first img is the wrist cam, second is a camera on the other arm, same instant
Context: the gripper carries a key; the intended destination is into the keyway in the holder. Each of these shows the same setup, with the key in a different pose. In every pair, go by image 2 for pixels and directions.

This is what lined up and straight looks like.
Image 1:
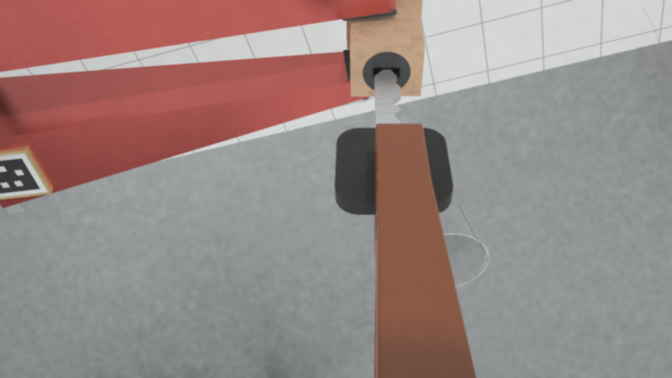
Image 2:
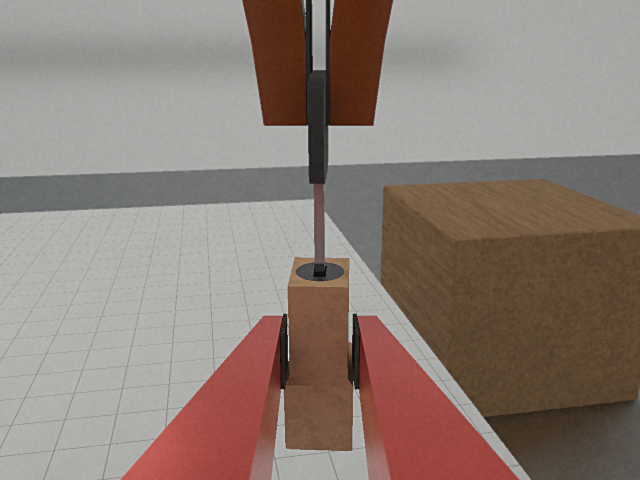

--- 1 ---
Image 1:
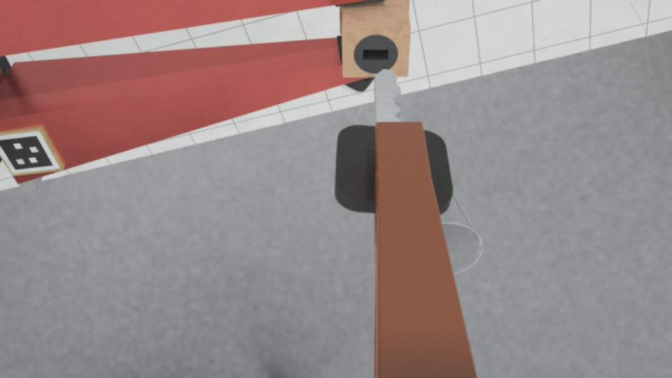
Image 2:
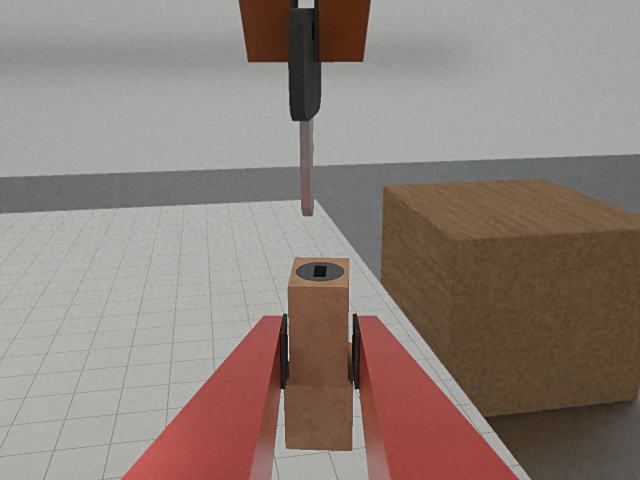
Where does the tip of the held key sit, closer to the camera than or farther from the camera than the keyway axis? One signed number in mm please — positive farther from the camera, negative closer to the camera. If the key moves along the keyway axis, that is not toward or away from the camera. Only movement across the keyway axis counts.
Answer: +2.6

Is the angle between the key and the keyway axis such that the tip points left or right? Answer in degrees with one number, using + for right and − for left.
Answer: 0

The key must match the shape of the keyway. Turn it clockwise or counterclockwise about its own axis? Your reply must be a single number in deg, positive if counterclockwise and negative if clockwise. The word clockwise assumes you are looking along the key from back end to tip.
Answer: +6

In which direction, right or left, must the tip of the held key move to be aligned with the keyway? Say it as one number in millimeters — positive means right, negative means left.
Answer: +2.8

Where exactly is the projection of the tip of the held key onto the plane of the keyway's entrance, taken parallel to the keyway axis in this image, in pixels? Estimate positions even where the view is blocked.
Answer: [308, 267]

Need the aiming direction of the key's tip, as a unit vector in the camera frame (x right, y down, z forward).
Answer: [0.01, 0.94, 0.35]

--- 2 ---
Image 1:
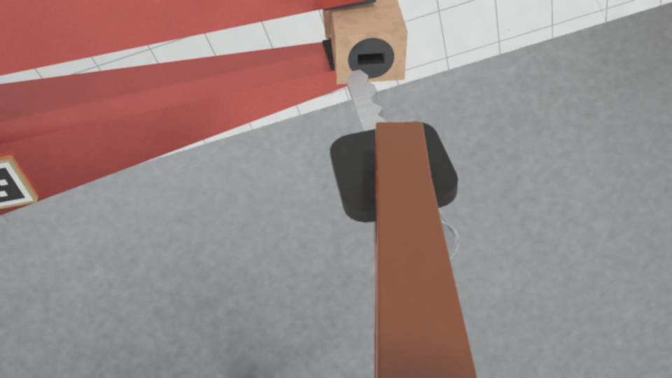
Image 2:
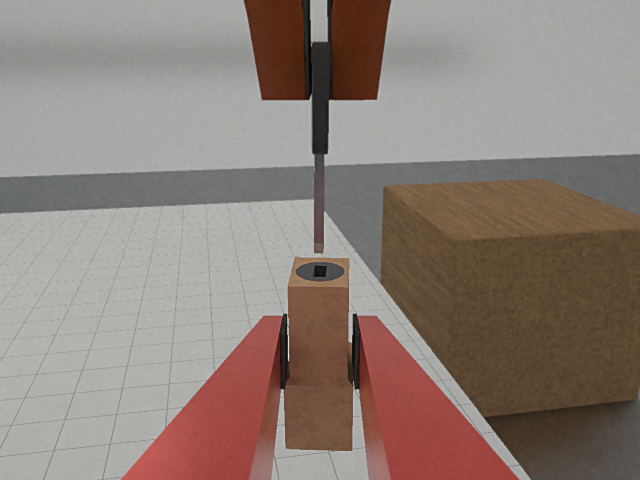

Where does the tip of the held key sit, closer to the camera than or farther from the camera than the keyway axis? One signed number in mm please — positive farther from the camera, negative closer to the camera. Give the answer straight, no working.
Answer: -4.5

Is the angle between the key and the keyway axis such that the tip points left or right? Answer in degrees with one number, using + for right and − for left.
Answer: -1

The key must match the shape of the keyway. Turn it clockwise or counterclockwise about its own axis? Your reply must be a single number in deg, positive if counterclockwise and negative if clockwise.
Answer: -5

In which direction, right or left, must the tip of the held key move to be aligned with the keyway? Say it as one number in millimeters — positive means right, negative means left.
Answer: +0.3

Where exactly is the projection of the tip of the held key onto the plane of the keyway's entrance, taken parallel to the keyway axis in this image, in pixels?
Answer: [318, 278]

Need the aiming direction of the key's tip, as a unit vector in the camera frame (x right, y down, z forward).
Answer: [-0.01, 0.97, 0.25]

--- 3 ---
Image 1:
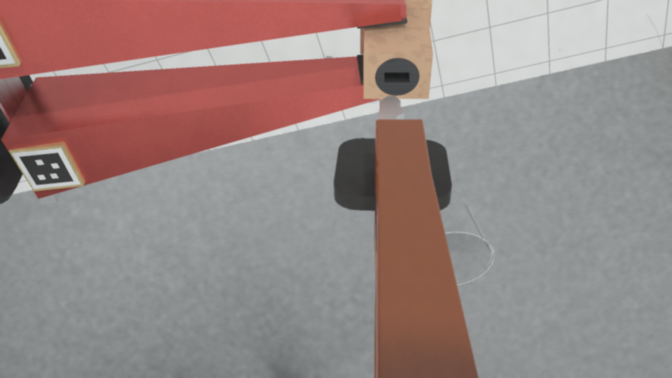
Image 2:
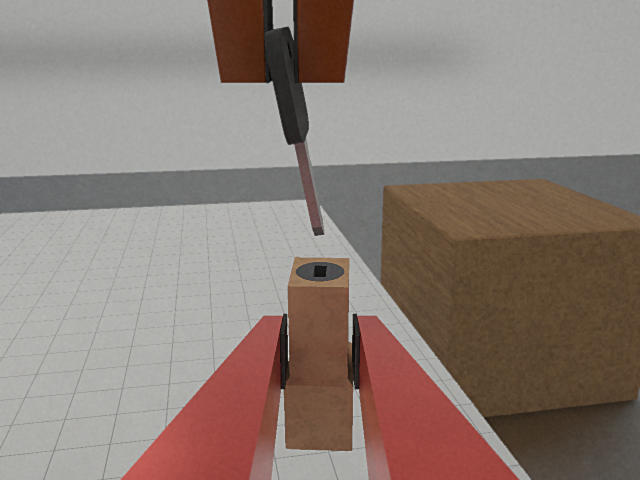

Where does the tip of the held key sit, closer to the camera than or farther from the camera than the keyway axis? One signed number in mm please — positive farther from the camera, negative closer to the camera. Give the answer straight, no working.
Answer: -1.8

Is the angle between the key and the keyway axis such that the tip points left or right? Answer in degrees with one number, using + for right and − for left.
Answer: +11

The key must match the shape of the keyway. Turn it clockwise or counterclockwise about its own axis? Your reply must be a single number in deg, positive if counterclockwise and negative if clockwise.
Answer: 0

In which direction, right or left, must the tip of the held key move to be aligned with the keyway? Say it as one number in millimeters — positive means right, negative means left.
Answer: 0.0

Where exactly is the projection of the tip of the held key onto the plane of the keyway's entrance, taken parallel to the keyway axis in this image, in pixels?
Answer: [320, 274]

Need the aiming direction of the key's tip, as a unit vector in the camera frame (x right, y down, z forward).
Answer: [0.19, 0.92, 0.35]

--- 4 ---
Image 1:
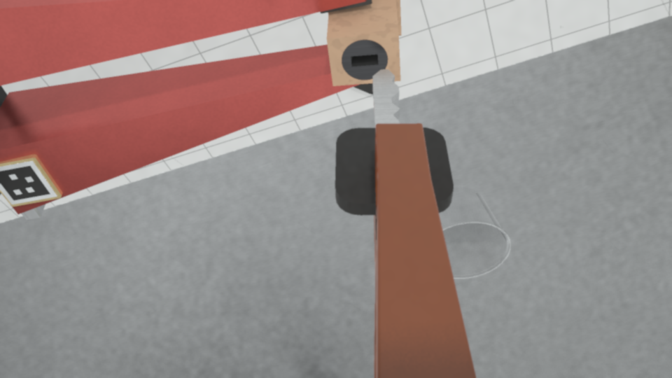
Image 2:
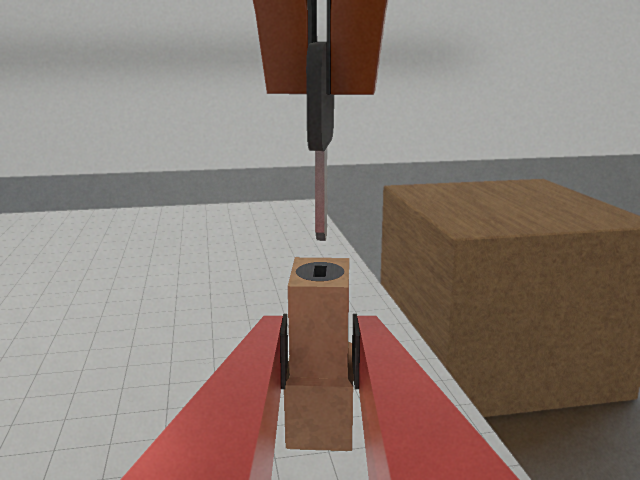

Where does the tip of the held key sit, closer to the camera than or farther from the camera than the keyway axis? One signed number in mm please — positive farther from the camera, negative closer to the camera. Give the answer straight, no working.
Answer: +5.0

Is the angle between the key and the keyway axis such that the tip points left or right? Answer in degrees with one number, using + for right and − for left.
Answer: 0

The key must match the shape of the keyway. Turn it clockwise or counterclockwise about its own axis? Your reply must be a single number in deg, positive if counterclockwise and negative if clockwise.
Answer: +5

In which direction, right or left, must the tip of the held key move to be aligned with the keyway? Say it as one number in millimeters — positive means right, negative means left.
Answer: -0.4

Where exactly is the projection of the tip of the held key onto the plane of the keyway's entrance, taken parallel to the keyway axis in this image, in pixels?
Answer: [321, 263]

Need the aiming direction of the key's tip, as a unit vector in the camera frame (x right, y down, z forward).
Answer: [0.00, 0.94, 0.34]
